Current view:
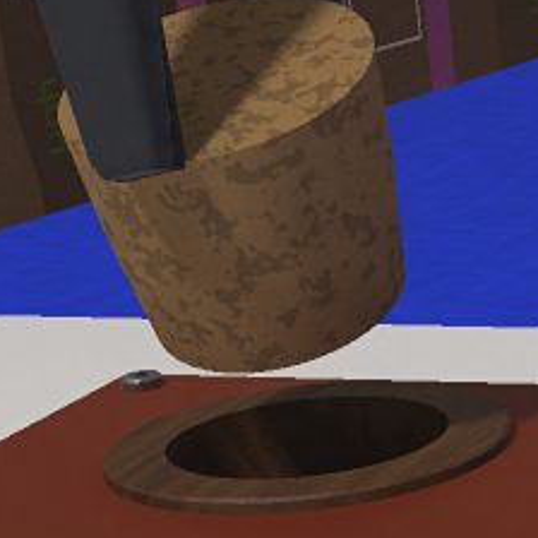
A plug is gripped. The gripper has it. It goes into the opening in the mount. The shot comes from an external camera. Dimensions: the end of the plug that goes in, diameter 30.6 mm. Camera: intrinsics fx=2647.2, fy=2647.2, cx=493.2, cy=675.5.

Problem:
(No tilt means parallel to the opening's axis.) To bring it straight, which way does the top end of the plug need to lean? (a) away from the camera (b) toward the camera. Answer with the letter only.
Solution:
a

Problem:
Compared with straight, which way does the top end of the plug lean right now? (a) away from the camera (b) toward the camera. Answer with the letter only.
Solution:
b

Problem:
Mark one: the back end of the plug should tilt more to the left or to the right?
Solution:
right

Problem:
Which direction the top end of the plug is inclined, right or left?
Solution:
It is inclined to the left.

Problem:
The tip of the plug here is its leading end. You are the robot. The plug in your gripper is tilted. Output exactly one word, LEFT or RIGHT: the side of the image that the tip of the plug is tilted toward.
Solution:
RIGHT

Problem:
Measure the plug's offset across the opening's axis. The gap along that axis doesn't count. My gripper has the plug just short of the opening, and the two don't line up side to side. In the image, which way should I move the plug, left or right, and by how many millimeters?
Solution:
Right, 1.1 mm

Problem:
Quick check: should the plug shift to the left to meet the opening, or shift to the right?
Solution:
It should shift to the right.

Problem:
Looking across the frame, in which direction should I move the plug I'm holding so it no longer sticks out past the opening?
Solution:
To the right.
